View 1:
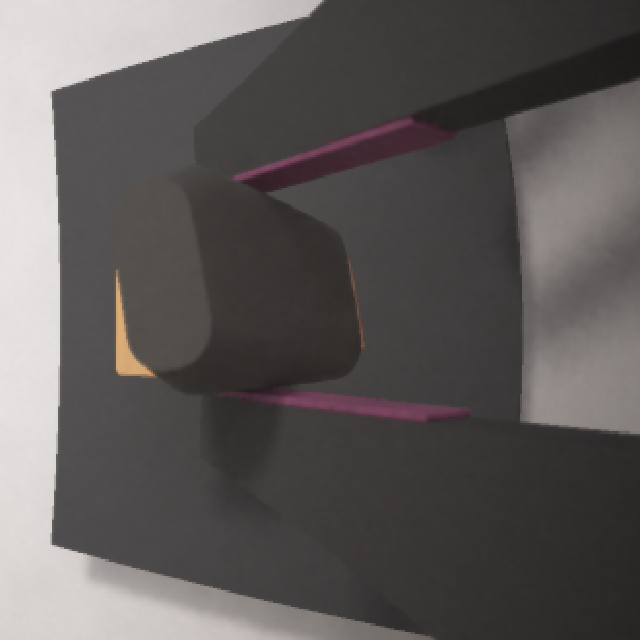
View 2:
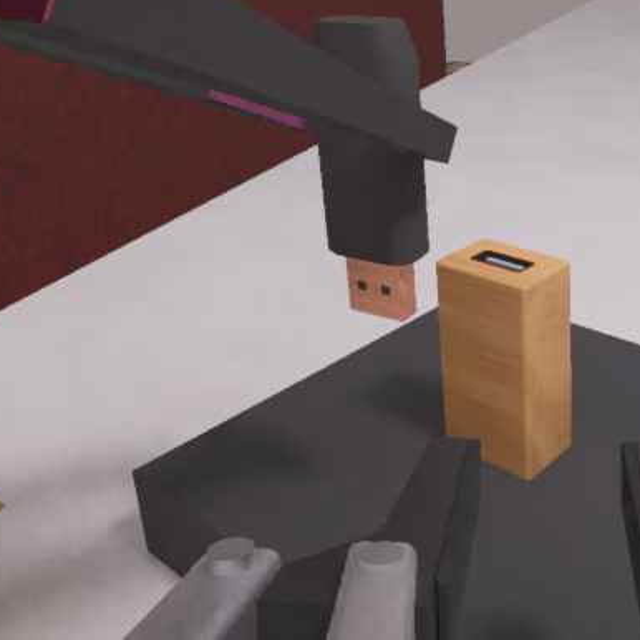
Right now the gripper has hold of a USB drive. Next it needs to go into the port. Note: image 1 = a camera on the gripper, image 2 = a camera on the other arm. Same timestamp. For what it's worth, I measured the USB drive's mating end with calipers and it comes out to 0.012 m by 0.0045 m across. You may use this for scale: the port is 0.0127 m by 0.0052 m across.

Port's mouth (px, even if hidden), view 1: (155, 301)
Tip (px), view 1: (343, 306)
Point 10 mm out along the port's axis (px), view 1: (122, 298)
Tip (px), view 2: (383, 311)
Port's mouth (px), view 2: (502, 261)
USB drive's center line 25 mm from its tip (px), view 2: (373, 182)
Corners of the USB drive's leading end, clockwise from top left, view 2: (349, 310), (364, 300), (417, 312), (403, 322)
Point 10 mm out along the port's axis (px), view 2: (500, 216)
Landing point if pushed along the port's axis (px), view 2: (384, 317)
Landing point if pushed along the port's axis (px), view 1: (346, 307)

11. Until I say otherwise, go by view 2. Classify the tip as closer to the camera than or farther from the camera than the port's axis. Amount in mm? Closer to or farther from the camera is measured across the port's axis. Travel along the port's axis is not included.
22.9 mm closer

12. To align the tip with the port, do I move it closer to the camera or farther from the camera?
Farther

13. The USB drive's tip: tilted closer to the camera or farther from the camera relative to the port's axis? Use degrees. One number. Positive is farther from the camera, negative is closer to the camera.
1

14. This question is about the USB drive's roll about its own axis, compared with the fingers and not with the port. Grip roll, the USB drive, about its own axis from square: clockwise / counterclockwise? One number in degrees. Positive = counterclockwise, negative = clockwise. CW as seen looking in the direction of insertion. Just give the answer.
10

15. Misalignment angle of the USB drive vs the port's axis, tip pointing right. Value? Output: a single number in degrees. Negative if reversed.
0

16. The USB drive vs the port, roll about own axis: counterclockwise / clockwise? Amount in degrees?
10° counterclockwise

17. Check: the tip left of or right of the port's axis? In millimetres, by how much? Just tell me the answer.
23.9 mm left

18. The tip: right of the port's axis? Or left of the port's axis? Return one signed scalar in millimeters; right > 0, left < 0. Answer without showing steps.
-23.9

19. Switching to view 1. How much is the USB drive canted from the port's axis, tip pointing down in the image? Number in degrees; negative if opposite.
1
